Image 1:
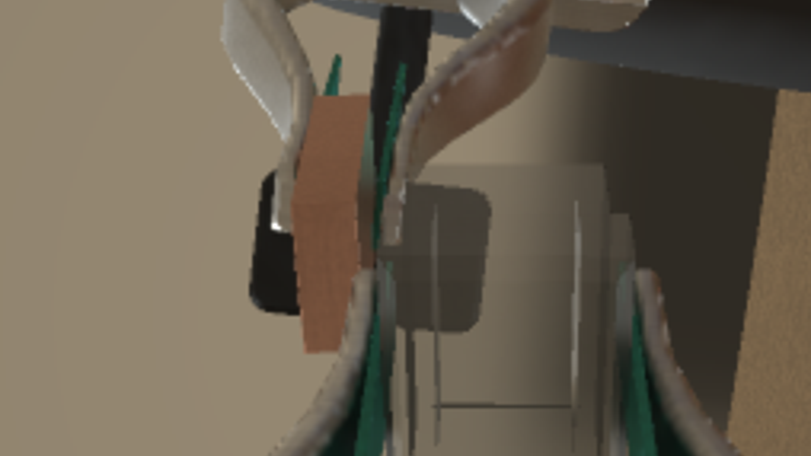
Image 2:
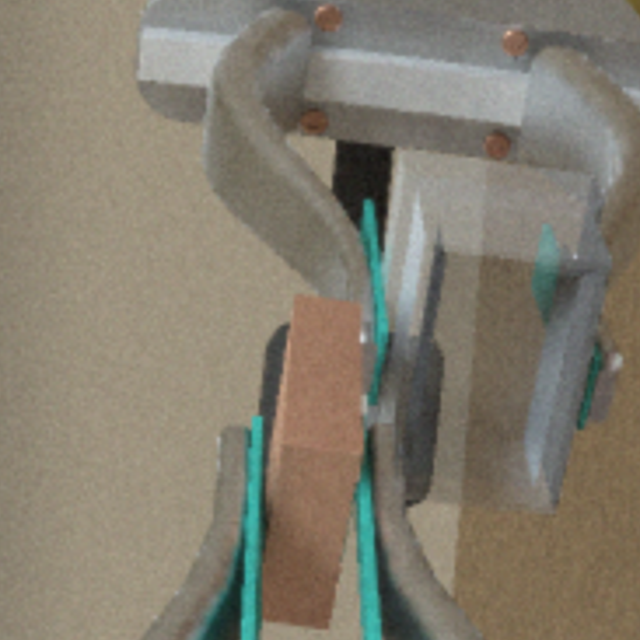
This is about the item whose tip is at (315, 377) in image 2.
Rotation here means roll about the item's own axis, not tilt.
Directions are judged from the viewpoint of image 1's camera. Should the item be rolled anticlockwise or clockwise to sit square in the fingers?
Clockwise

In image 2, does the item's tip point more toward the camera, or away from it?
Away
